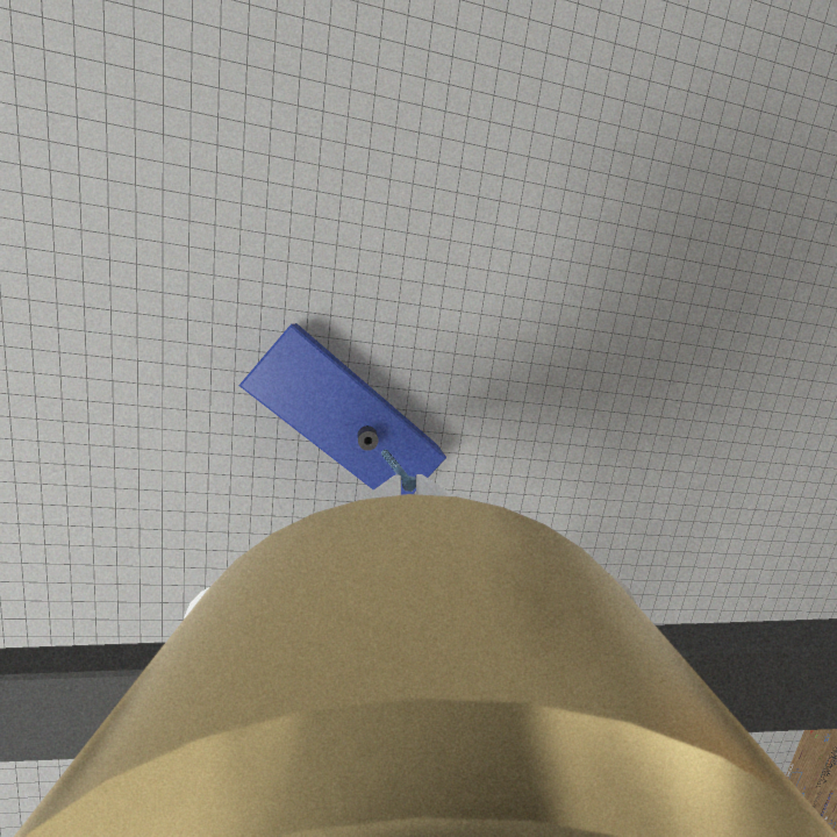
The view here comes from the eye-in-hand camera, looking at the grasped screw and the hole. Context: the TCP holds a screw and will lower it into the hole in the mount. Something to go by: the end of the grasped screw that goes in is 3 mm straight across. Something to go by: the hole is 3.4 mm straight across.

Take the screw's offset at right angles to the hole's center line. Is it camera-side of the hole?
No.
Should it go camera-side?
Yes.
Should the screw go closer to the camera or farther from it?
Closer
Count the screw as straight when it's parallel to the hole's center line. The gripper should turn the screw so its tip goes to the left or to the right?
So the tip goes to the right.
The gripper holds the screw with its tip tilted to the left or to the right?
The tip is tilted to the left.
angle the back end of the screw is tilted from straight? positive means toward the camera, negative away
-10°
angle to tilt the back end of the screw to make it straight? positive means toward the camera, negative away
+10°
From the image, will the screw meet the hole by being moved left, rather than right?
Yes
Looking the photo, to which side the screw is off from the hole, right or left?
Right
